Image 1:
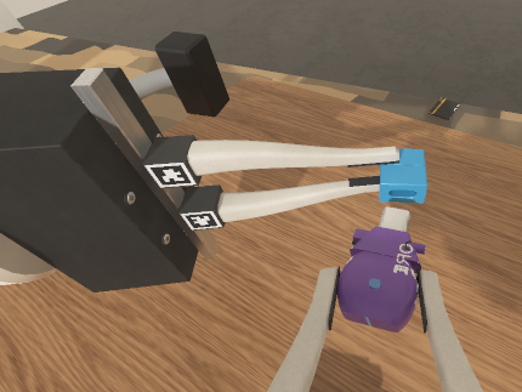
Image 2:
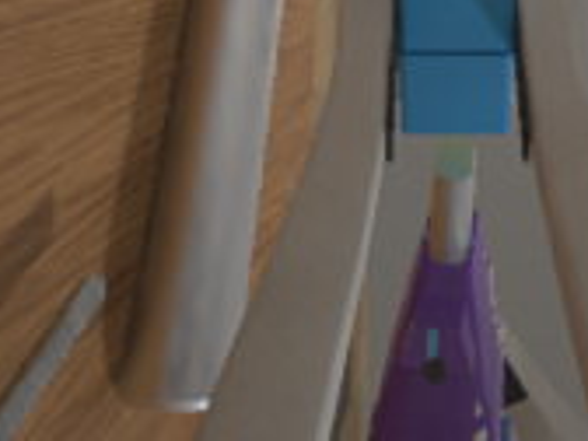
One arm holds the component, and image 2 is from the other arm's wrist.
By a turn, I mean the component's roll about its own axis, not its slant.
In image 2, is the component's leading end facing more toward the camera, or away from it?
Toward

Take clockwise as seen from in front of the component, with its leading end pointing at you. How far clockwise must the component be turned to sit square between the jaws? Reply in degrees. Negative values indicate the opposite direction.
-7

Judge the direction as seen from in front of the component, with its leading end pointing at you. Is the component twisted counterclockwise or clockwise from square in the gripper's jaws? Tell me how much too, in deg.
7 degrees clockwise
